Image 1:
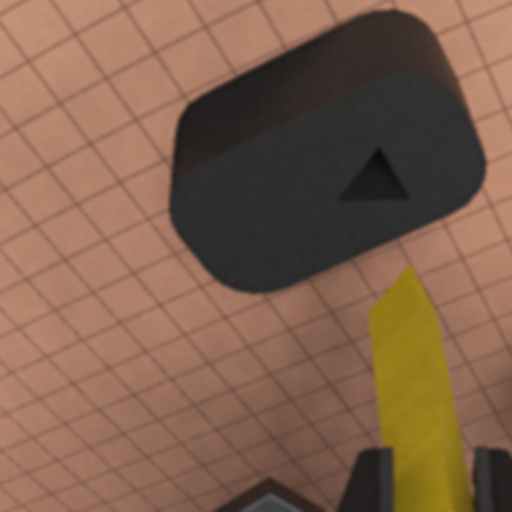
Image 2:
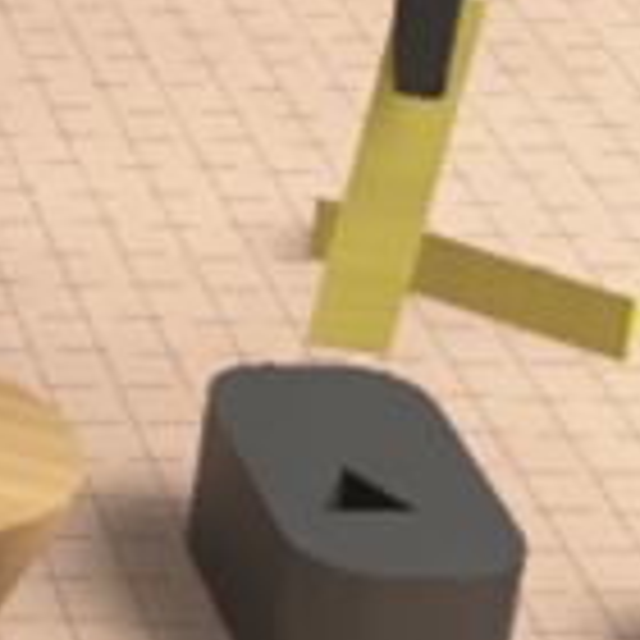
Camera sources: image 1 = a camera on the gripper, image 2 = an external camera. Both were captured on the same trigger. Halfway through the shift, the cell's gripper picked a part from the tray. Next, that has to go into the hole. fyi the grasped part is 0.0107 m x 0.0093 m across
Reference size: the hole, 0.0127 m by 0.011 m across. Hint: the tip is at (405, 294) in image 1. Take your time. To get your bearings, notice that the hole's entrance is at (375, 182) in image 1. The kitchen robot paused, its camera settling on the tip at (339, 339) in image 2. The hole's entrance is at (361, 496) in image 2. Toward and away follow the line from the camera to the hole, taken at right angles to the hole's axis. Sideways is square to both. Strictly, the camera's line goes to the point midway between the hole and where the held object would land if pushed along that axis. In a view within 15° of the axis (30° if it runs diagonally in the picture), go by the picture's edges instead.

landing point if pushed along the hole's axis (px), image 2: (315, 493)
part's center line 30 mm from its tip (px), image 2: (398, 122)
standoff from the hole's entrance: 21.9 mm
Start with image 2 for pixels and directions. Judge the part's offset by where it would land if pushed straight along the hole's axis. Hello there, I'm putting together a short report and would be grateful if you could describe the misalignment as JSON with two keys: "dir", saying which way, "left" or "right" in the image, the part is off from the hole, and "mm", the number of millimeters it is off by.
{"dir": "left", "mm": 5.5}
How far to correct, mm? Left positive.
-5.5 mm
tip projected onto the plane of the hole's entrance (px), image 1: (387, 208)
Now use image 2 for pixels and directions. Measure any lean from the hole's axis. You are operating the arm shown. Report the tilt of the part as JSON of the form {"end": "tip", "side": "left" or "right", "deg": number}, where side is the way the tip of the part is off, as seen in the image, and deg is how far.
{"end": "tip", "side": "left", "deg": 5.6}
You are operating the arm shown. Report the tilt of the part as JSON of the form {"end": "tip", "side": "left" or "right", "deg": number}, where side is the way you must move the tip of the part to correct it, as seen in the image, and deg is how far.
{"end": "tip", "side": "right", "deg": 5.6}
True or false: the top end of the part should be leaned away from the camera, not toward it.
False
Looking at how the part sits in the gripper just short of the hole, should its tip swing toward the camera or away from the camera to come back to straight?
Its tip should swing 2.2° away from the camera.
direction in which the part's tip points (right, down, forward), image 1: [-0.09, -0.62, 0.78]
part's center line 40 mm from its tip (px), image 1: (435, 491)
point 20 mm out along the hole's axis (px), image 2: (384, 355)
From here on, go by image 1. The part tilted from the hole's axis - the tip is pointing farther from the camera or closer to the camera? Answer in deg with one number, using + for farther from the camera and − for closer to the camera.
5.8
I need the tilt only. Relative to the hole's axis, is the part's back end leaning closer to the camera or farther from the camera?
closer
